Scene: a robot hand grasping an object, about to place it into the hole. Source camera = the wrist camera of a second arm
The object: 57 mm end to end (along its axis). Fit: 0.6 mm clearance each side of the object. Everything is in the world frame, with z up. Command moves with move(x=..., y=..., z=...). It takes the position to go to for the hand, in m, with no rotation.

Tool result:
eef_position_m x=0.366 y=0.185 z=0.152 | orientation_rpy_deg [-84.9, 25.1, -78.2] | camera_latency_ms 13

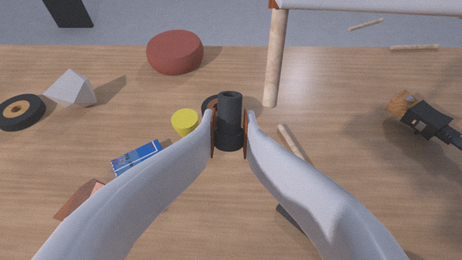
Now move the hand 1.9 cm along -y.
move(x=0.366, y=0.166, z=0.152)
